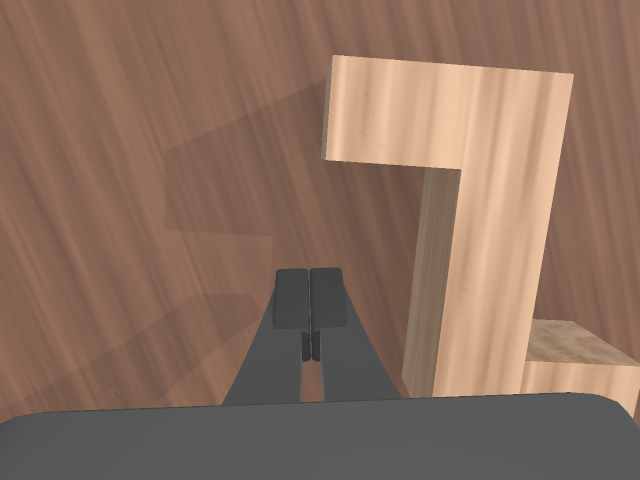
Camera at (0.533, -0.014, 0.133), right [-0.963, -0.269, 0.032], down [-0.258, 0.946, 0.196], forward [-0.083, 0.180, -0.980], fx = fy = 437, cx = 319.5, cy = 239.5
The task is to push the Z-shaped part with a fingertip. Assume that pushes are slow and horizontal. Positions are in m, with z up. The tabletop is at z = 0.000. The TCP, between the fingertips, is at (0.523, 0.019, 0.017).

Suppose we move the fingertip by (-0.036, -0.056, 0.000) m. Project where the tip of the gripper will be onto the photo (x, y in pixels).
(500, 116)

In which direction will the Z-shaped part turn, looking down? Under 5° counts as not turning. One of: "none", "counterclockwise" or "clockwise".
clockwise
